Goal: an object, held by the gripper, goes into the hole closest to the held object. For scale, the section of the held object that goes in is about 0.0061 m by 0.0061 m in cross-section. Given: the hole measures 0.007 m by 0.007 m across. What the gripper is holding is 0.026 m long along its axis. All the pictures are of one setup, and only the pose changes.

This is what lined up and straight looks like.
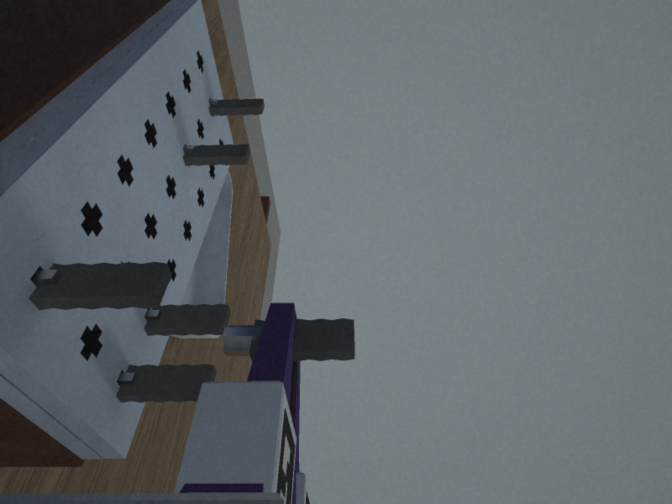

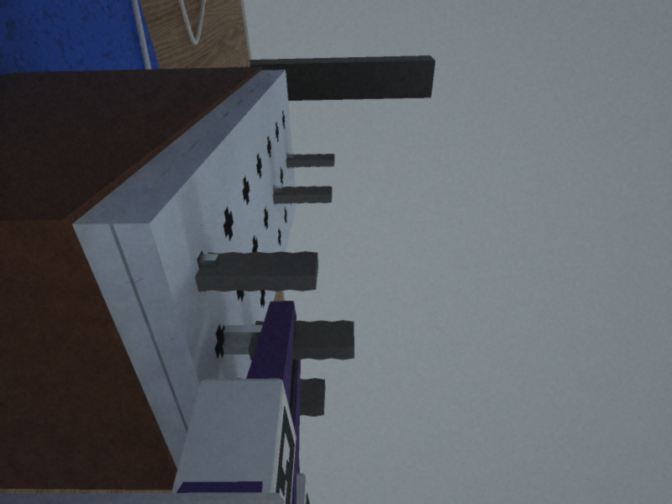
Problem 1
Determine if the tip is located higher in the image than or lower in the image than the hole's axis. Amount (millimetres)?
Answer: 0 mm

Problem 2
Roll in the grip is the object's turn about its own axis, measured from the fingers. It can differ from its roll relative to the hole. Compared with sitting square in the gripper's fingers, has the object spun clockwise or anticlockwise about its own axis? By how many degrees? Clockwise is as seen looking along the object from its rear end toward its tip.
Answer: Clockwise, 12°

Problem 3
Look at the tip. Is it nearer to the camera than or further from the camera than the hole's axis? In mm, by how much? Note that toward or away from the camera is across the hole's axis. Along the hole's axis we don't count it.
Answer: 0 mm
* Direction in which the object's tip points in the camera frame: [-1.00, 0.01, 0.03]

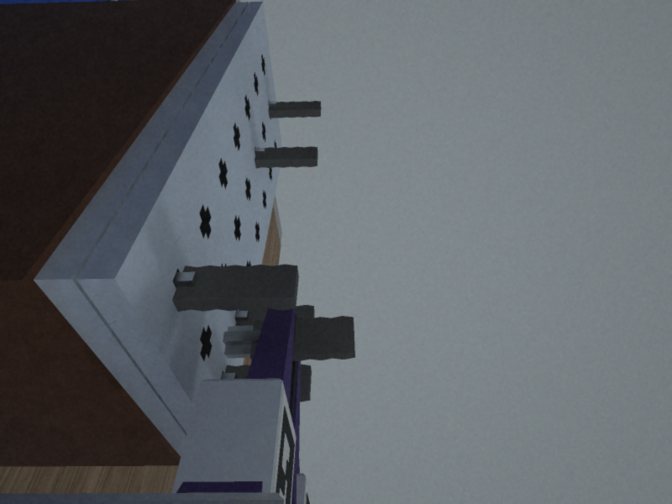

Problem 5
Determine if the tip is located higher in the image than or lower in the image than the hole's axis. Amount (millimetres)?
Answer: 0 mm

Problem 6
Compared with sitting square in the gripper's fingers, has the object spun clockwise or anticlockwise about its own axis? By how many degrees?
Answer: Anticlockwise, 12°

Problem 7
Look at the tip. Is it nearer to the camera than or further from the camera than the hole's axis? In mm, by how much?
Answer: Nearer, 1 mm
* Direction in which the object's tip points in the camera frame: [-1.00, 0.05, 0.05]

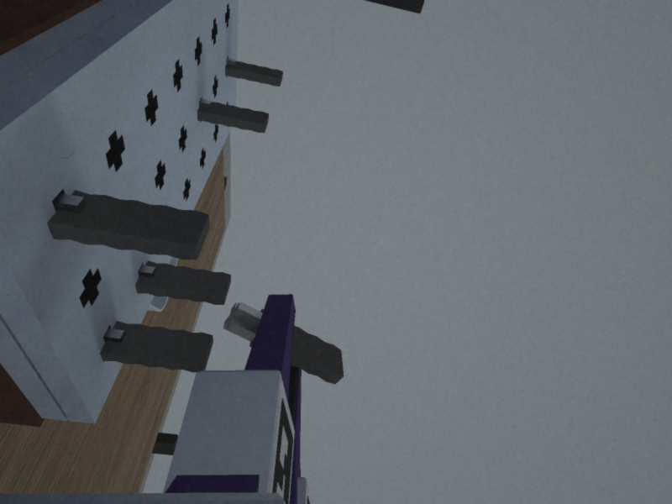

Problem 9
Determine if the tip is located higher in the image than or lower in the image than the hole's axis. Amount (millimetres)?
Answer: Lower, 1 mm

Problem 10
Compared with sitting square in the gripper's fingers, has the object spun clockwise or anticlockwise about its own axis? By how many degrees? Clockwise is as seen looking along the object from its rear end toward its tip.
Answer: Clockwise, 15°

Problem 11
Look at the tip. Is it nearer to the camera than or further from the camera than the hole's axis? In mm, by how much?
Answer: Further, 2 mm
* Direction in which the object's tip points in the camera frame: [-0.79, -0.48, -0.37]

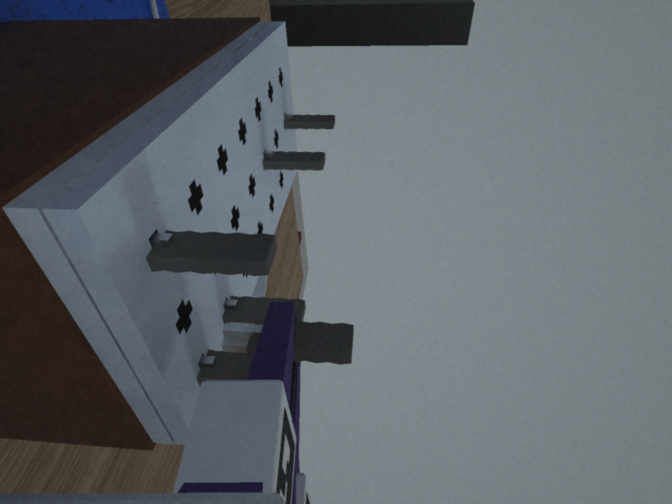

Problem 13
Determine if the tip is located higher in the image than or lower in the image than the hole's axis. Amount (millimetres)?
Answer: Lower, 4 mm

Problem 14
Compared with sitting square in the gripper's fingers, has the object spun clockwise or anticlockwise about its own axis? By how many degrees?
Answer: Clockwise, 6°

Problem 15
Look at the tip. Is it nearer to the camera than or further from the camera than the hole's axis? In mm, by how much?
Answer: Further, 1 mm
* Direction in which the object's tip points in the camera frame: [-1.00, -0.04, 0.09]

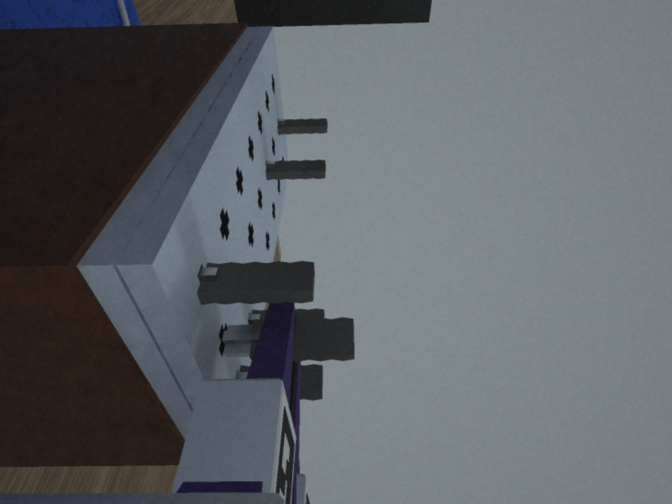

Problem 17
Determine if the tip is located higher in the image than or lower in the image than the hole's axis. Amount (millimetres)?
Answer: 0 mm

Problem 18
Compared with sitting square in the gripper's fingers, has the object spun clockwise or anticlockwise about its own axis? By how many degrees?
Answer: Anticlockwise, 13°

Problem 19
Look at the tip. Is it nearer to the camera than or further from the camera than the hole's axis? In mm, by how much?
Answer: Nearer, 5 mm
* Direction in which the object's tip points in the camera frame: [-1.00, 0.03, 0.05]

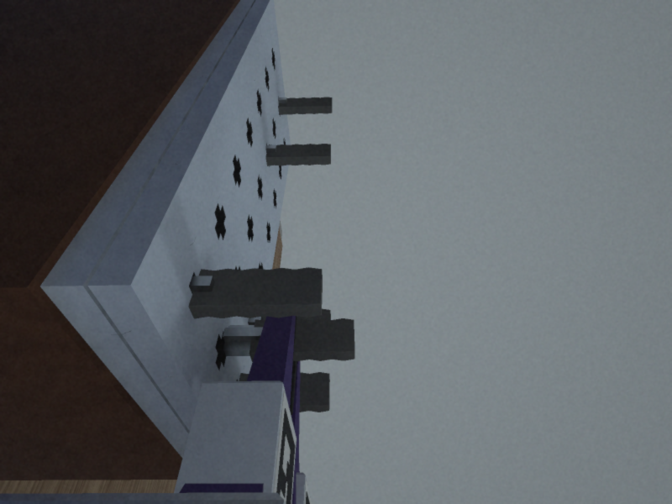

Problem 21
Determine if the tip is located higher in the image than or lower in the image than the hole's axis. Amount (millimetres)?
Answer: Higher, 2 mm

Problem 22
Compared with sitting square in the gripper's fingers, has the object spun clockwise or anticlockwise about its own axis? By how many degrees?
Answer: 0°

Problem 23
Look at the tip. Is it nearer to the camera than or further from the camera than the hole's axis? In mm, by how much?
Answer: Further, 3 mm
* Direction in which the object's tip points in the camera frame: [-1.00, 0.02, 0.02]
